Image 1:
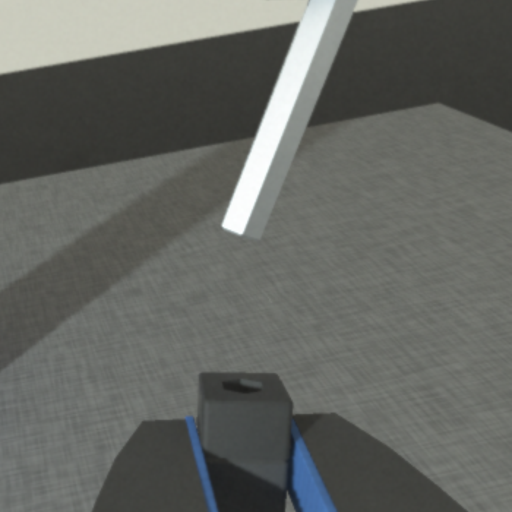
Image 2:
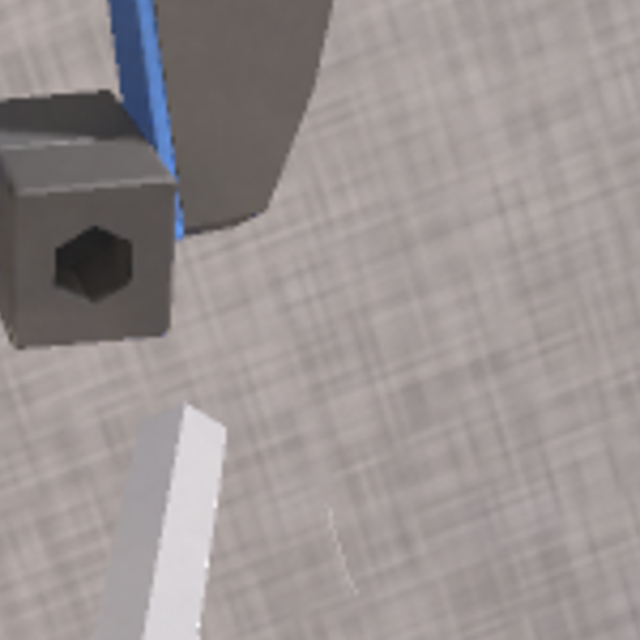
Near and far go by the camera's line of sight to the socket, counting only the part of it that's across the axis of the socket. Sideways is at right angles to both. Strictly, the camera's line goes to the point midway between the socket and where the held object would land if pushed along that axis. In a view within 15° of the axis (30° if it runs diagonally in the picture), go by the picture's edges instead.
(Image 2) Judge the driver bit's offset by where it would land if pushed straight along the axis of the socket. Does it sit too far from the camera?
Yes.
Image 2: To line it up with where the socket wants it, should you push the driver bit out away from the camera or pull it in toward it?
Pull in
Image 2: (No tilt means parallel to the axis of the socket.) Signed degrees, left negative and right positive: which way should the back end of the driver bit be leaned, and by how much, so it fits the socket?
+17.7°
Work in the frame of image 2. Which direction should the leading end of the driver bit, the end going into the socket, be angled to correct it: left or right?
left
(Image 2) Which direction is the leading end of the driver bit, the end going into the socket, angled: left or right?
right
